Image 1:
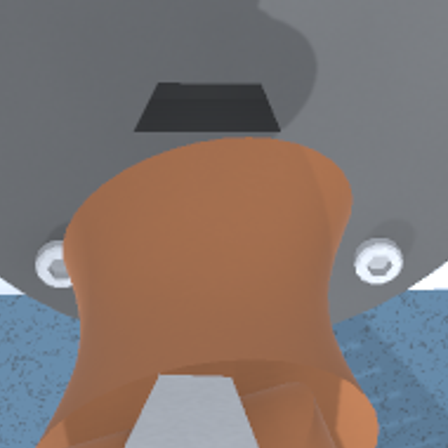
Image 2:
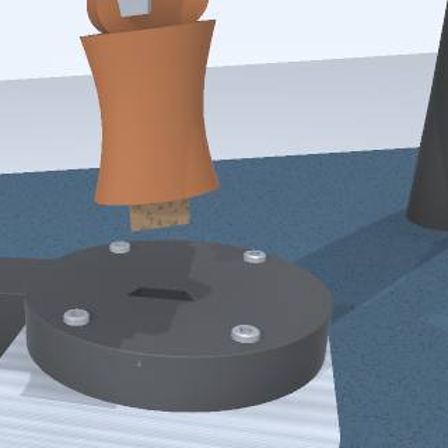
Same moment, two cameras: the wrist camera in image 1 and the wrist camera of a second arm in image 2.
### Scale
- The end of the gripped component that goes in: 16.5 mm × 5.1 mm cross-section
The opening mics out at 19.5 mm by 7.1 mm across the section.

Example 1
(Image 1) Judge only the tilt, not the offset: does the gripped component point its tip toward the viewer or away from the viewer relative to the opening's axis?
away

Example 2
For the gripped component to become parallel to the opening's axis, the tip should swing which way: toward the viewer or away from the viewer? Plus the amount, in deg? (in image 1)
2 degrees toward

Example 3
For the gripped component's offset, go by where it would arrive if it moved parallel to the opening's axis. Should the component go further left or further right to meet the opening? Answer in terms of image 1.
right

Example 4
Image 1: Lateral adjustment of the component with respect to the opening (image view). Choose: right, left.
Right

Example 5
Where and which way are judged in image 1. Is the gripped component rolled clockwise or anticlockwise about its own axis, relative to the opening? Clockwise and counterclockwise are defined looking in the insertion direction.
anticlockwise

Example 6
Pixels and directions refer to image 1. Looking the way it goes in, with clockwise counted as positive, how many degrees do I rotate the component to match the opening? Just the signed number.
+23

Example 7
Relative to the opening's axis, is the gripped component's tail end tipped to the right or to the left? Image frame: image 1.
left
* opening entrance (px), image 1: (208, 107)
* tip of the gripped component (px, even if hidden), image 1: (207, 188)
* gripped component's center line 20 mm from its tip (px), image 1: (204, 280)
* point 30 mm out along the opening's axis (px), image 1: (229, 231)
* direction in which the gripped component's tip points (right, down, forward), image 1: [-0.04, -0.59, 0.81]
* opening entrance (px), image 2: (161, 293)
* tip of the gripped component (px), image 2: (158, 225)
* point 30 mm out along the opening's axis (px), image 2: (166, 192)
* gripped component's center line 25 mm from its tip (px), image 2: (153, 134)
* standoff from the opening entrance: 2.05 cm
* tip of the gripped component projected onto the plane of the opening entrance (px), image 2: (155, 293)
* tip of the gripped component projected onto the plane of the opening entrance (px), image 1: (195, 107)

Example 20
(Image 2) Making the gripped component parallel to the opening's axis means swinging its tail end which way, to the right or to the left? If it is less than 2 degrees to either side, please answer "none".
right

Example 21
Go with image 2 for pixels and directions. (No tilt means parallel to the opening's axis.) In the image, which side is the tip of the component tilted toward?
Right

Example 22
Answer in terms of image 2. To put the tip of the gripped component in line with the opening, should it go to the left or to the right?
right

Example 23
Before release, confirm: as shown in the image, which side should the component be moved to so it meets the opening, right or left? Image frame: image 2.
Right
